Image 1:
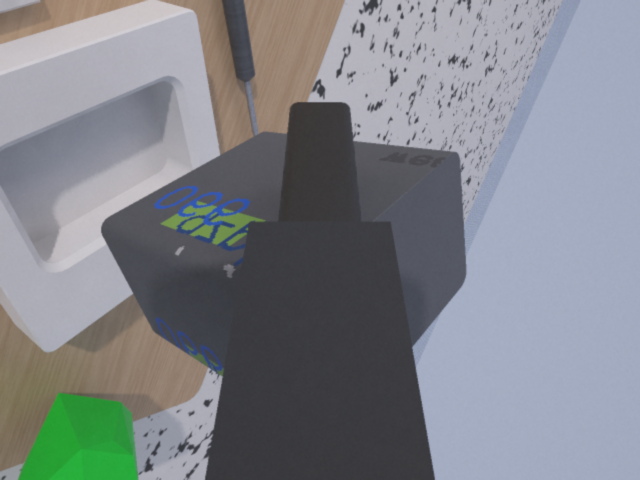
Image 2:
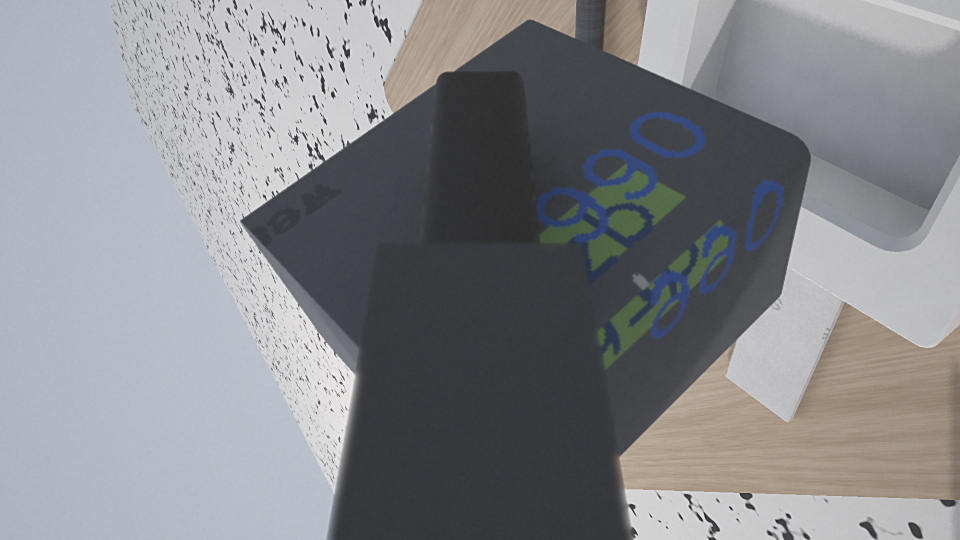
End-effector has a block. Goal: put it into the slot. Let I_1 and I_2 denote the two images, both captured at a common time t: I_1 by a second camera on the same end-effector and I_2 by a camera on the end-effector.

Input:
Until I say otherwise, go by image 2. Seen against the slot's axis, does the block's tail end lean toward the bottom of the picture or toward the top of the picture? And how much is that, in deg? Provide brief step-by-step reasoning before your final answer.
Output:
Leading end at [647, 156]
20 mm back along its center line: [559, 230]
If it were straight, that would be at [554, 200]
The difference has a component of 29.0 px toward the bottom of the picture
At about 6.65 px/mm, that's 29.0 / 6.65 = 4.4 mm
Its tail end leans asin(4.4 / 20) = 13° that way, so its leading end points toward the top of the picture
Final answer: Down, 13°

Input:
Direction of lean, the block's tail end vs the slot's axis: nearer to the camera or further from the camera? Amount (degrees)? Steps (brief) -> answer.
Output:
If it were straight, the block would be seen about 47° from end-on
It's seen about 57° from end-on
Its tail end leans 57 - 47 = 10° further from the camera, so its leading end points nearer to the camera
Final answer: Further, 10°

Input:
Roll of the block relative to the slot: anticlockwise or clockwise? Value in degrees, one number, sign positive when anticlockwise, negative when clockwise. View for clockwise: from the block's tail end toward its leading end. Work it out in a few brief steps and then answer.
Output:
Across its leading end, its midline runs from [536, 97] to [795, 234]
Matched to the slot, that would run from [536, 98] to [795, 233]
So it's rolled about 0°
Final answer: 0

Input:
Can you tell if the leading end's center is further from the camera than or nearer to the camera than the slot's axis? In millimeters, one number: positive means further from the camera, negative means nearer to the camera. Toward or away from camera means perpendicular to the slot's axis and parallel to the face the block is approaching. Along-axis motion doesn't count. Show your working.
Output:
Image 2: leading end at [647, 156], slot at [799, 97]
Image 1: leading end at [216, 228], slot at [115, 172]
Let g be the gap along the axis, d the offset away from image 2's camera, and s the offset downward in image 2
s ≈ -2.2 mm
In image 2 it looks 23.2 mm out along the axis: 0.58 g + 0.81 d + 0.01 s = 23.2
In image 1 it looks 27.4 mm out along the axis: 0.64 g - 0.13 d - 0.76 s = 27.4
Solving: g = 40.2 mm, d = -0.1 mm
Final answer: -0.1
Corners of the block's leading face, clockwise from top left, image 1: [95, 223], [269, 127], [298, 231], [157, 339]
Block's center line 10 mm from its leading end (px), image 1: [240, 236]
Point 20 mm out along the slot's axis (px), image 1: [159, 197]
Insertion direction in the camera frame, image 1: [-0.80, -0.40, 0.45]
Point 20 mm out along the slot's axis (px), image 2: [732, 130]
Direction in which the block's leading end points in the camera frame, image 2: [0.74, -0.61, 0.28]
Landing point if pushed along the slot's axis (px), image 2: [797, 86]
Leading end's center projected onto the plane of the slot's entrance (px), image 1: [120, 175]

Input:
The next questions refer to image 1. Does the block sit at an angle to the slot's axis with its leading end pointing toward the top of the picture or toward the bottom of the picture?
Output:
Down

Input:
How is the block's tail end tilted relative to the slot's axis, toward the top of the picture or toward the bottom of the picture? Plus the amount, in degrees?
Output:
Up, 7°
